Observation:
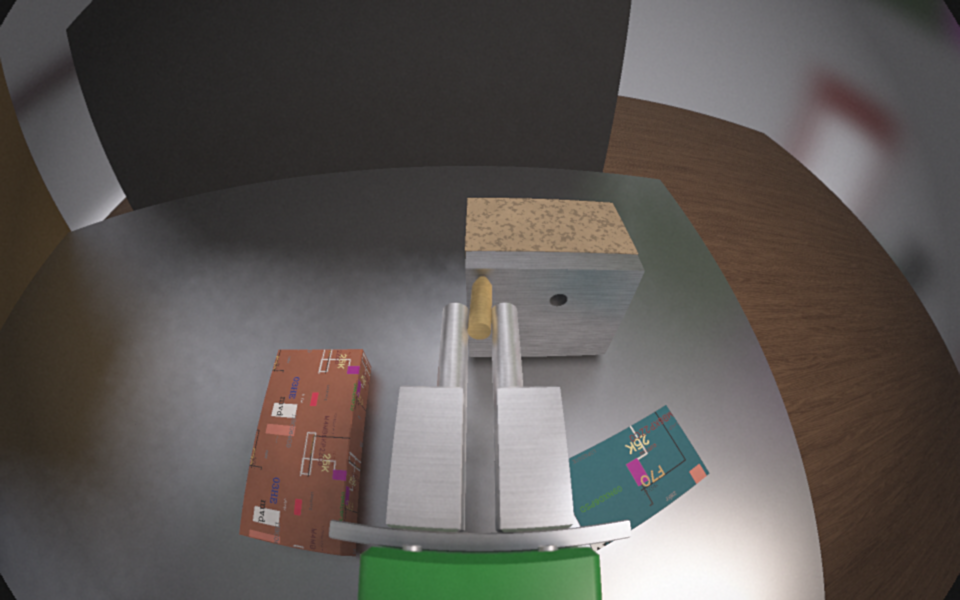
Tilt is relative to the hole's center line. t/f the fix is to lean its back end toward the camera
false
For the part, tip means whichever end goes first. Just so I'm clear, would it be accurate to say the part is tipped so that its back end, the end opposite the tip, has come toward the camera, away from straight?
Yes
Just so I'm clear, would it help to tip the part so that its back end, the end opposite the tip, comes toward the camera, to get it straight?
No
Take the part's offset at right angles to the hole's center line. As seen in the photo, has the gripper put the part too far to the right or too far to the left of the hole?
It has put it too far to the left.
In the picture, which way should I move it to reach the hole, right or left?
right
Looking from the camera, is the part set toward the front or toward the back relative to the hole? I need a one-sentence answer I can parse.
It is set toward the front.
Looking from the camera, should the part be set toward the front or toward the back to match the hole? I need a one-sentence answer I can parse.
It should be set toward the back.
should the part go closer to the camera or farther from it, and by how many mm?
farther from the camera, 21.5 mm
